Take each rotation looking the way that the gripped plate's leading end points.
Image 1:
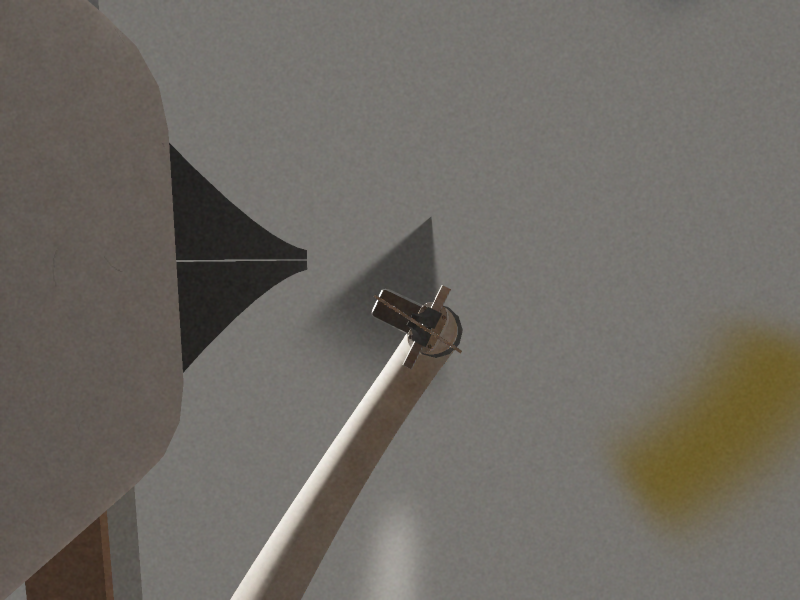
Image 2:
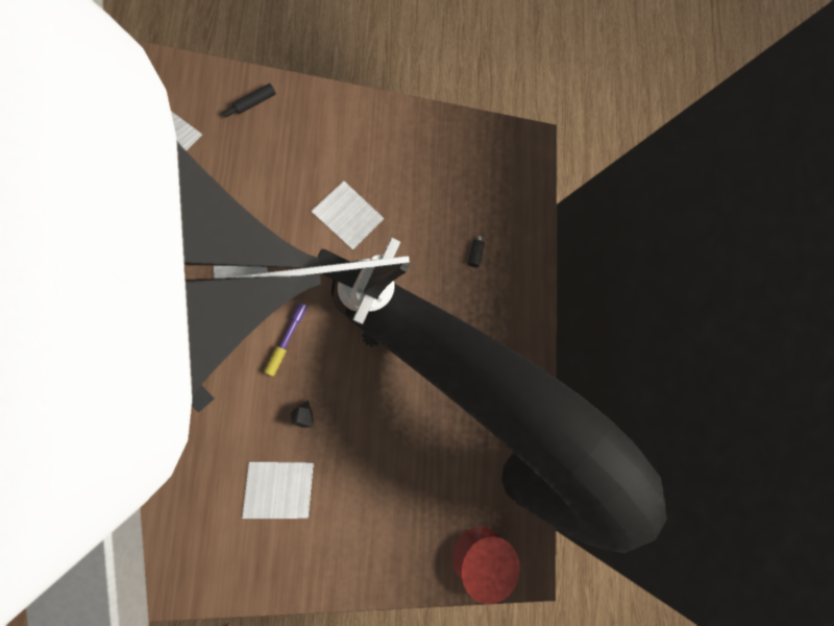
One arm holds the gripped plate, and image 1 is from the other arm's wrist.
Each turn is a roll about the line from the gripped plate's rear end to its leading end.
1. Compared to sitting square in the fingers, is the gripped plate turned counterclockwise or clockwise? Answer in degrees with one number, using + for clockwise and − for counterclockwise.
-7
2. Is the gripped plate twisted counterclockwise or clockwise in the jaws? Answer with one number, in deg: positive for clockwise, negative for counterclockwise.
-7
